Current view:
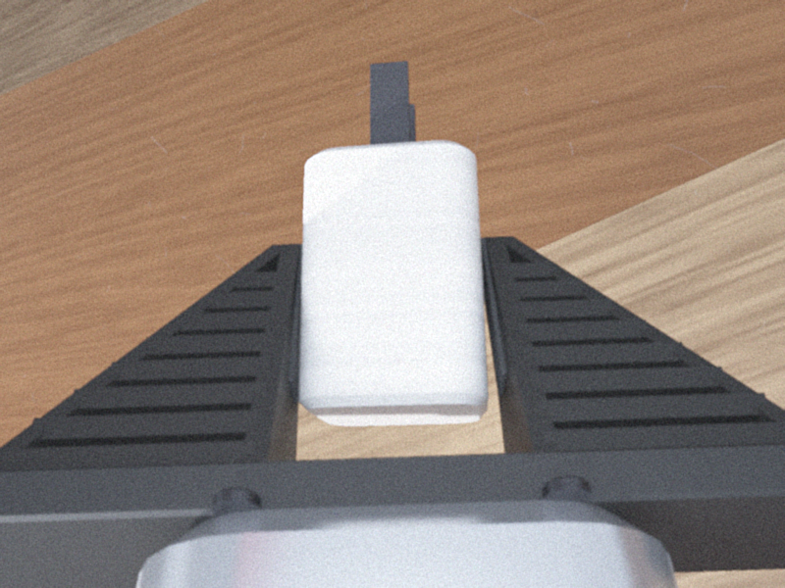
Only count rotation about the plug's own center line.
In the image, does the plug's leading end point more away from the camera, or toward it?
Away

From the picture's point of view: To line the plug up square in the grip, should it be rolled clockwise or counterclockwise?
Clockwise

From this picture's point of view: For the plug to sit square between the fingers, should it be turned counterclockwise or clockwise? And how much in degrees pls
Clockwise, 6 deg
